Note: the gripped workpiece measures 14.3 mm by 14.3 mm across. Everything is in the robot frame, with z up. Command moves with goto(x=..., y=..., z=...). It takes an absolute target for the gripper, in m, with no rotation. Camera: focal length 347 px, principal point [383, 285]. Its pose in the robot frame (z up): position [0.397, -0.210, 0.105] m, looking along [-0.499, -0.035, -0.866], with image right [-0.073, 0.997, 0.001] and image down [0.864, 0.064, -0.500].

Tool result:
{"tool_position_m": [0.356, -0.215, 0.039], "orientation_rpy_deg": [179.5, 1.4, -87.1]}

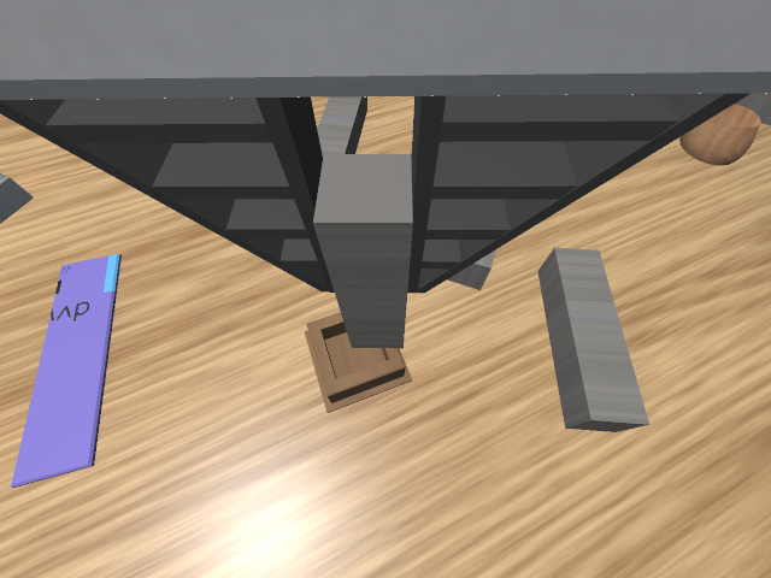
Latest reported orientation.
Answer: [179.5, 1.4, -87.1]
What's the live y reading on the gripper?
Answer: -0.215
